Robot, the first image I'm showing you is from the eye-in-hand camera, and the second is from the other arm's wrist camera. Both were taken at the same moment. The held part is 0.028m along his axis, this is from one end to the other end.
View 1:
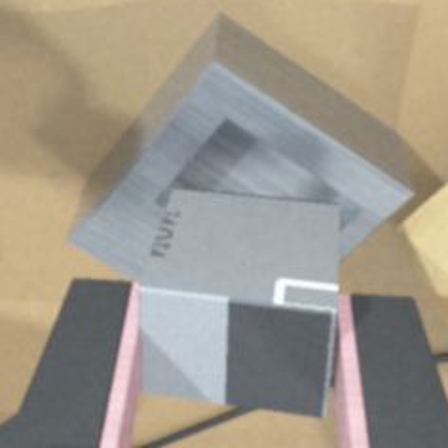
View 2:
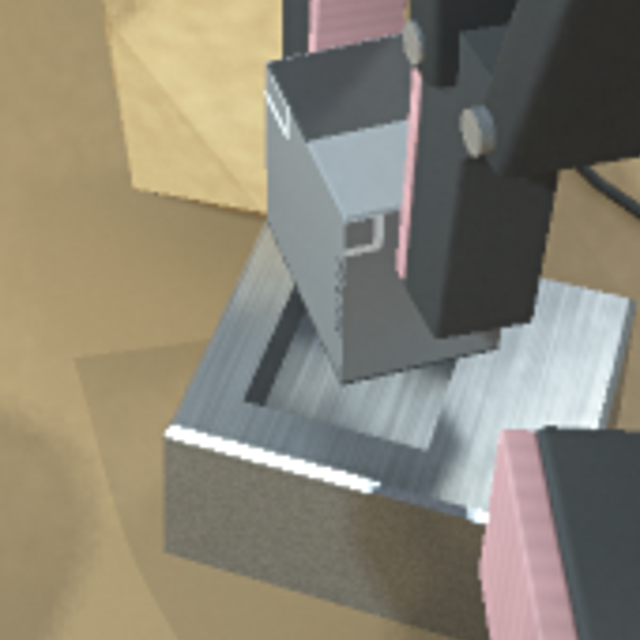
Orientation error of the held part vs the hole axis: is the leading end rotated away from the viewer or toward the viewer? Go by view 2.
Away
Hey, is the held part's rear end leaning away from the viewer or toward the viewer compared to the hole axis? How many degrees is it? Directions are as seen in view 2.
Toward, 6°
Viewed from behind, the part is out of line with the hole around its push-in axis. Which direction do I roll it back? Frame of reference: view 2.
Clockwise
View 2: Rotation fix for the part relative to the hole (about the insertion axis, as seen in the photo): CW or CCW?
CW
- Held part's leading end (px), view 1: (253, 242)
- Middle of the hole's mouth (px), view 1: (257, 205)
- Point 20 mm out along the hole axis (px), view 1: (256, 279)
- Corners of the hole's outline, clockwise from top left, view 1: (226, 117), (365, 208), (286, 284), (153, 202)
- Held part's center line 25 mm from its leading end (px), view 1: (235, 340)
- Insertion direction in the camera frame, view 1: [0.10, -0.48, 0.87]
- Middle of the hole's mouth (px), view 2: (365, 342)
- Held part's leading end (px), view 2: (378, 285)
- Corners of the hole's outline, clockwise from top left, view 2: (311, 246), (482, 286), (427, 450), (242, 401)
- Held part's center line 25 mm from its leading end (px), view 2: (384, 138)
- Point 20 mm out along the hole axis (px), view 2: (374, 218)
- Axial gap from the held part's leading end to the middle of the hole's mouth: 0.96 cm
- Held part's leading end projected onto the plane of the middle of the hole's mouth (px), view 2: (374, 344)
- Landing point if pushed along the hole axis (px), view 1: (254, 209)
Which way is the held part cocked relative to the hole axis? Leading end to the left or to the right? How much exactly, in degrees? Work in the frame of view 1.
Right, 5°
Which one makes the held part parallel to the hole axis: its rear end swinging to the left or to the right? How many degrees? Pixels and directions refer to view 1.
Right, 5°
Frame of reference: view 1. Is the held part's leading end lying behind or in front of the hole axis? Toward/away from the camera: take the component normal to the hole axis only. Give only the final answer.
Behind
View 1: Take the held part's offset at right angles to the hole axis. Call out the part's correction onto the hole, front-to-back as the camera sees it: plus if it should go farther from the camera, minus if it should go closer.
-0.9 mm
